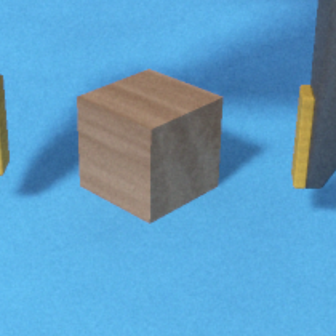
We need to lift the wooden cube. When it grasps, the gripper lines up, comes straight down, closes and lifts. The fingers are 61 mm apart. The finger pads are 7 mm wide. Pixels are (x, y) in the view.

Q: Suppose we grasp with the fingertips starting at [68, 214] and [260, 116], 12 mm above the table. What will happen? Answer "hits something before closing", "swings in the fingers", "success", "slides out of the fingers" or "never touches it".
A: success
